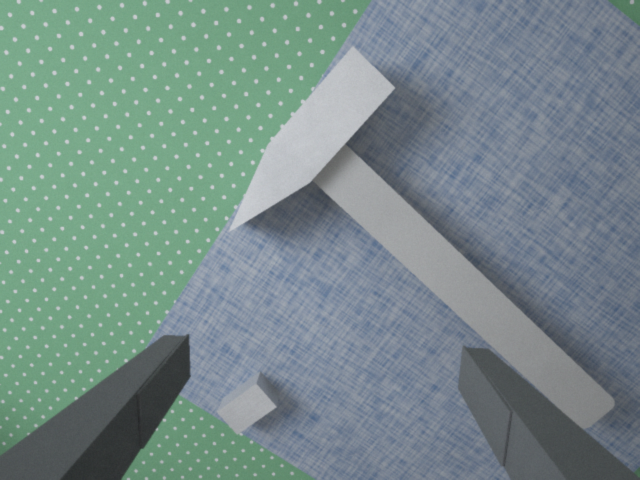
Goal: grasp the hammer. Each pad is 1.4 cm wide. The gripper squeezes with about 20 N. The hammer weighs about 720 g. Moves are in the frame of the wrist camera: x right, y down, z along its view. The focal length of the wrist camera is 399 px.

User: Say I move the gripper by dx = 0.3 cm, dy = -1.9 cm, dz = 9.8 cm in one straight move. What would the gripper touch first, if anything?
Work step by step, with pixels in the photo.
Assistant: Path of the gripper's tip: (324, 361) to (327, 270)
Height above the table: 13.8 cm to 3.8 cm
Nothing is in the way.
Answer: Nothing

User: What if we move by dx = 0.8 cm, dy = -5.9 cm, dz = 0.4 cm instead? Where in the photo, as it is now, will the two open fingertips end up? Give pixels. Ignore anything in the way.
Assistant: (219, 159) and (480, 167)

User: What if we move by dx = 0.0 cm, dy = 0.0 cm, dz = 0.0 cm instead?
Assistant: (191, 355) and (460, 367)

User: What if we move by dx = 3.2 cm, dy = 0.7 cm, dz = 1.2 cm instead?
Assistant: (298, 364) and (544, 375)

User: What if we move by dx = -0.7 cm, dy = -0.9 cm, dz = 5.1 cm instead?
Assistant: (213, 299) and (401, 306)

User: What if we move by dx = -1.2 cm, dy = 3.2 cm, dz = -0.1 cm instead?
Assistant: (150, 463) and (421, 476)

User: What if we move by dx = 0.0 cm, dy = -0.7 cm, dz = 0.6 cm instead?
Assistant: (196, 327) and (453, 337)

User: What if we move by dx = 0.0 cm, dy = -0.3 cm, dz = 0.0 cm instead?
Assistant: (189, 345) and (459, 356)
